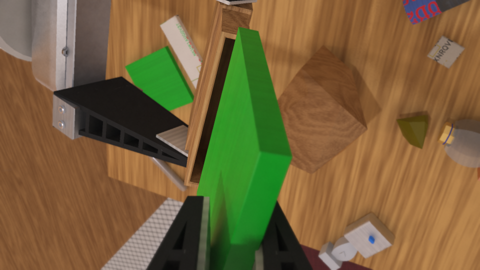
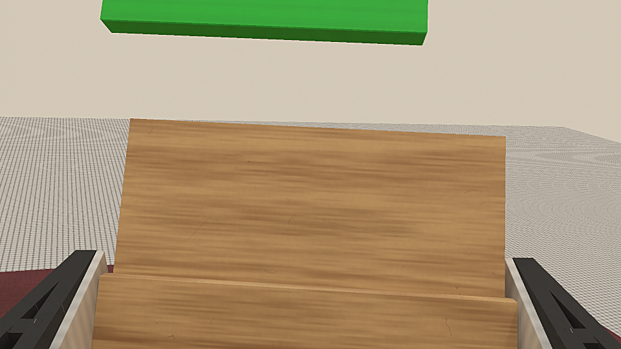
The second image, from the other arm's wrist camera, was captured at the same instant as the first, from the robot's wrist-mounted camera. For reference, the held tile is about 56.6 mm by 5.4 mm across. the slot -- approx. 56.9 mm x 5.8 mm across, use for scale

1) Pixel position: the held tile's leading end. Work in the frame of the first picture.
(224,118)
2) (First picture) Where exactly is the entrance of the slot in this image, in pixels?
(214,118)
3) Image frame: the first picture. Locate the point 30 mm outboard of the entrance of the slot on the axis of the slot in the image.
(211,169)
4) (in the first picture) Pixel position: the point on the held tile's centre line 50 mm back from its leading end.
(232,239)
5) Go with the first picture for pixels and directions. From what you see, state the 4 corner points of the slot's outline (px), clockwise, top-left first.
(225,37), (243,42), (204,185), (189,182)
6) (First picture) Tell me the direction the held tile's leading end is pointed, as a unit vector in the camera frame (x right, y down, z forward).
[-0.05, -0.51, 0.86]
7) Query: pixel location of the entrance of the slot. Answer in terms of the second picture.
(315,133)
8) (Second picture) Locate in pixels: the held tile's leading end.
(263,33)
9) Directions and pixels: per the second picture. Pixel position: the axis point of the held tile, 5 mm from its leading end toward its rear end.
(265,7)
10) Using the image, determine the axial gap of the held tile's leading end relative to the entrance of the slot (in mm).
17.9 mm
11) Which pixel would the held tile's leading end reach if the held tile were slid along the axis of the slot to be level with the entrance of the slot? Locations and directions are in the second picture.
(255,132)
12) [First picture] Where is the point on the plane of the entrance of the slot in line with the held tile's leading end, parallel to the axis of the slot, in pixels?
(225,92)
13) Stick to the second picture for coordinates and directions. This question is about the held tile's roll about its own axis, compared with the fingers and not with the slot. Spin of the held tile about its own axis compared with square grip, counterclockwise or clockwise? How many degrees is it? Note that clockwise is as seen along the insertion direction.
clockwise, 13 degrees
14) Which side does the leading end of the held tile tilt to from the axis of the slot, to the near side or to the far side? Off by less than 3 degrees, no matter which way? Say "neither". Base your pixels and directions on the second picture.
neither
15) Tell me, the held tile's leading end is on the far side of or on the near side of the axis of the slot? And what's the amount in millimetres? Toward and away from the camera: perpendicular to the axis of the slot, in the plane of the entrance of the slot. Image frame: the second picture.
far side, 2.3 mm
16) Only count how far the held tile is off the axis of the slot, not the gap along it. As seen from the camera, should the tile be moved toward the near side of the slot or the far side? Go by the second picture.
near
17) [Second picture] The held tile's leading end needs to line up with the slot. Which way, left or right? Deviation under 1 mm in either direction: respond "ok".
right
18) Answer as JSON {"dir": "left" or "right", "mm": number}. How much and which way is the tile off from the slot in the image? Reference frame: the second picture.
{"dir": "left", "mm": 10.2}
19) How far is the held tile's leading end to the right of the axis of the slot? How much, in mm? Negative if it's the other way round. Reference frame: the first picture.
3.3
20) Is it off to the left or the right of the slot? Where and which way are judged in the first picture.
right
